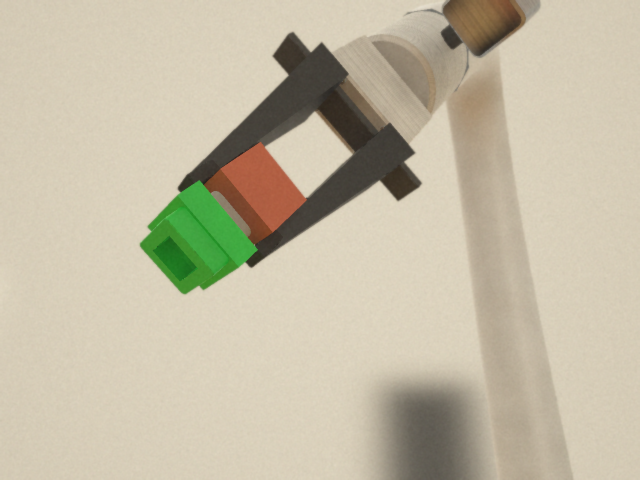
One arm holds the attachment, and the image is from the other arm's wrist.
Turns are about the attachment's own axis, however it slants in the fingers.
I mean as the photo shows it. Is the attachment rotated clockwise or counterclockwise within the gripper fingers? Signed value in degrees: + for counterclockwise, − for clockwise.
-4.1

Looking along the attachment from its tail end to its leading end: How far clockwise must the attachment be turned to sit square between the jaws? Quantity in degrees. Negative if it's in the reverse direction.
4.1

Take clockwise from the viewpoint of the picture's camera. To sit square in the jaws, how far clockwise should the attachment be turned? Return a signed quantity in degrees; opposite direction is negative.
-4.1
